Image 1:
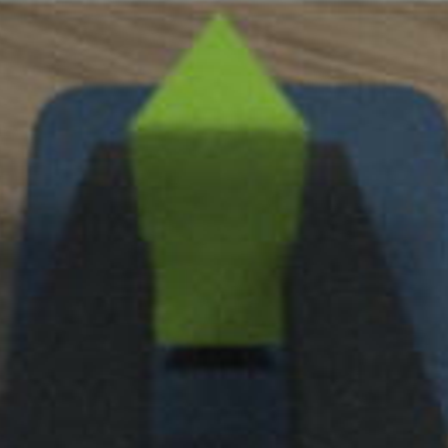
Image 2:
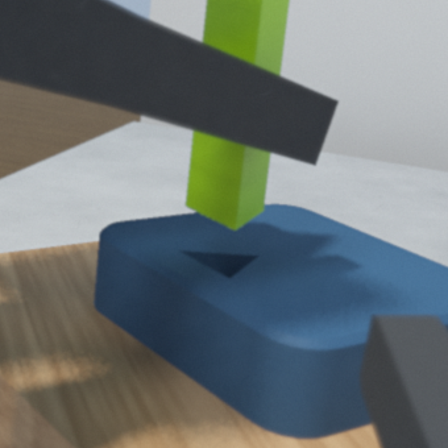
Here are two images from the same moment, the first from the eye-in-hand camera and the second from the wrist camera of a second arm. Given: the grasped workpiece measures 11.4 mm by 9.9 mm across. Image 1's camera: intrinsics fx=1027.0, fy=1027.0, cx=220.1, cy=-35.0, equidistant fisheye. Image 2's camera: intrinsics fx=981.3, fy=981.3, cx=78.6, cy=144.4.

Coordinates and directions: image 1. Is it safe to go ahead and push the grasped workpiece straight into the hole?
Yes. It's lined up and straight, so slide it straight in.
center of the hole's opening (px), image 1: (219, 339)
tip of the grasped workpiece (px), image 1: (219, 313)
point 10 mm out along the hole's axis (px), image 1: (218, 300)
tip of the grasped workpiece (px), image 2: (227, 216)
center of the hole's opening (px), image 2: (222, 261)
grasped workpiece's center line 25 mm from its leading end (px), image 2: (248, 40)
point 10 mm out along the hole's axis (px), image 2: (229, 194)
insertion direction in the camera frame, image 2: [-0.07, 0.97, 0.23]
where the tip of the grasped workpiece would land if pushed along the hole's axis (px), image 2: (222, 261)
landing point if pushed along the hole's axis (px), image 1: (219, 338)
